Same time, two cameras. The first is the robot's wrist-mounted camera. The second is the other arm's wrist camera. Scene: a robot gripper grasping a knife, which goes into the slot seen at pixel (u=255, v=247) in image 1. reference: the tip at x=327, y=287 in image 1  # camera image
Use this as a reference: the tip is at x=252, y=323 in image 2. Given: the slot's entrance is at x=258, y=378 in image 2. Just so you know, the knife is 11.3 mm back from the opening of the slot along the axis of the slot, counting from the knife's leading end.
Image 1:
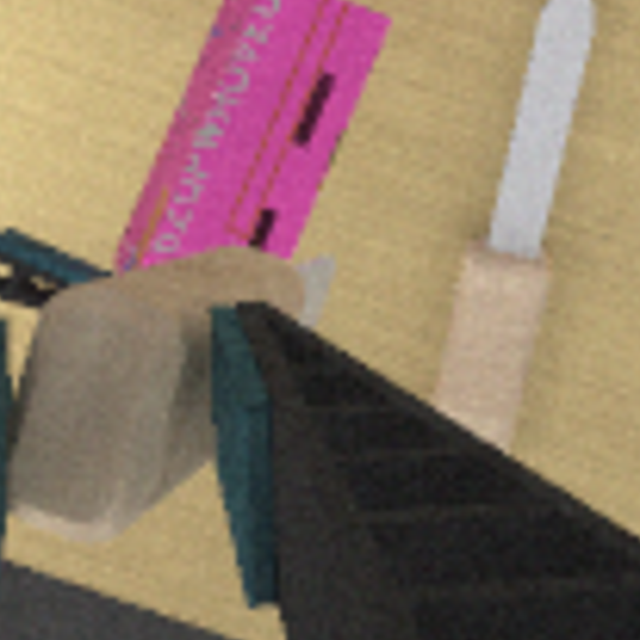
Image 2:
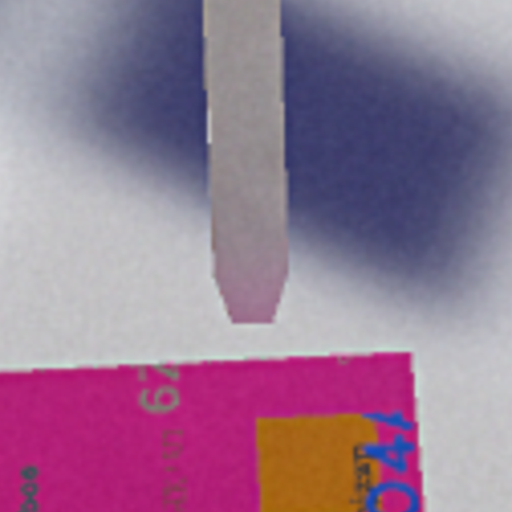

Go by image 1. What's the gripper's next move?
Swing the knife's rear end 15.5 deg right and 6.1 deg down in the image, pivoting on its tip. Twist it 6.3 deg clockwise, as seen from its rear end. Shift the knife 11 mm left and 5 mm up in the image. Then push it straight in.
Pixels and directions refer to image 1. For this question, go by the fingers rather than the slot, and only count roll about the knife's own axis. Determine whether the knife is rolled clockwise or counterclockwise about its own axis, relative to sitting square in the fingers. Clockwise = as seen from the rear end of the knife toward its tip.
clockwise
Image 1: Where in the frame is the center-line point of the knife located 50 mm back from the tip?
x=273, y=316
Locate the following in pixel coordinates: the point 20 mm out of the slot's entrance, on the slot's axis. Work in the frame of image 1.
x=266, y=268
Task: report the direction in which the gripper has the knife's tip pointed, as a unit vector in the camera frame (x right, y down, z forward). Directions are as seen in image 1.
[0.19, 0.09, 0.98]
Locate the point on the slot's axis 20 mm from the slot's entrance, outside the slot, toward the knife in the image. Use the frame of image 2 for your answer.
x=250, y=251
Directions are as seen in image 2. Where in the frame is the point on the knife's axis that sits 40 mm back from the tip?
x=244, y=72
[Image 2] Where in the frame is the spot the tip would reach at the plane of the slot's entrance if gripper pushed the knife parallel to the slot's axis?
x=256, y=391
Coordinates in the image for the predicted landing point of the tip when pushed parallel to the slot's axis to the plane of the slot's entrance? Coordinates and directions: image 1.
x=318, y=275
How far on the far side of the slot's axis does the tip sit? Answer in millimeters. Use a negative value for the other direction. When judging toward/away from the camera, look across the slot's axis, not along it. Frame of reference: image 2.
12
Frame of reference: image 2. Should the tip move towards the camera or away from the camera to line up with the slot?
towards
